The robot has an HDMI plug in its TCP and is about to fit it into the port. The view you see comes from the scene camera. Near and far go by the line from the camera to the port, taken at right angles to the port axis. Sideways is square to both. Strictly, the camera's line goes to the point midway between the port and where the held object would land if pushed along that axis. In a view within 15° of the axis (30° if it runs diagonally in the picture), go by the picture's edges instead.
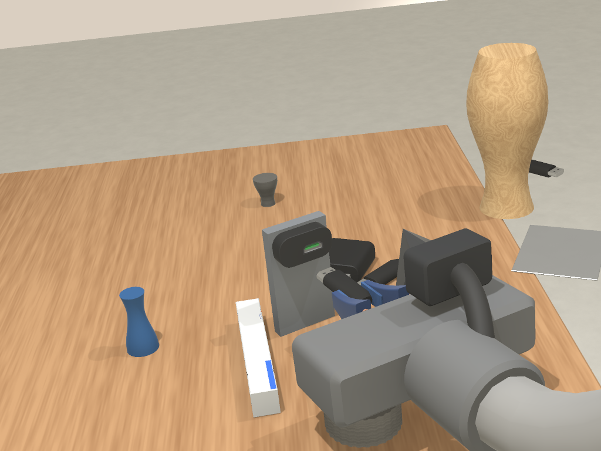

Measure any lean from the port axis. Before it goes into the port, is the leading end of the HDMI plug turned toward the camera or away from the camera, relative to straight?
toward
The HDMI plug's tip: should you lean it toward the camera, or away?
away
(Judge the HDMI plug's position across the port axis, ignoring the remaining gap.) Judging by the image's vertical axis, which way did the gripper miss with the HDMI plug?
Down
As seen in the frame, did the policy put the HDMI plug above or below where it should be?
Below
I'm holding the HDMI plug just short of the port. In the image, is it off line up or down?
down
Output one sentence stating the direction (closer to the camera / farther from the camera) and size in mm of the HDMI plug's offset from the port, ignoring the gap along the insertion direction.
The HDMI plug is 10.3 mm farther from the camera.
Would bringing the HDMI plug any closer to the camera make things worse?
No
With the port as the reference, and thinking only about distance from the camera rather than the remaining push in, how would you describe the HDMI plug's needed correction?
Closer to the camera
